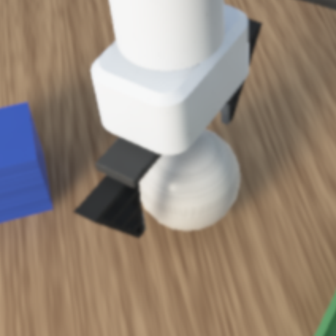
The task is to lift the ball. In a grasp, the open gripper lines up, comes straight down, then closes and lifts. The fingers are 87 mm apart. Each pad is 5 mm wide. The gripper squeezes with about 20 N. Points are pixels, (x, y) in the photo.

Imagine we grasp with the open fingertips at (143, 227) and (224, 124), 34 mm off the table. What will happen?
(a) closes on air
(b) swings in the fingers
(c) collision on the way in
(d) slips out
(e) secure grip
e
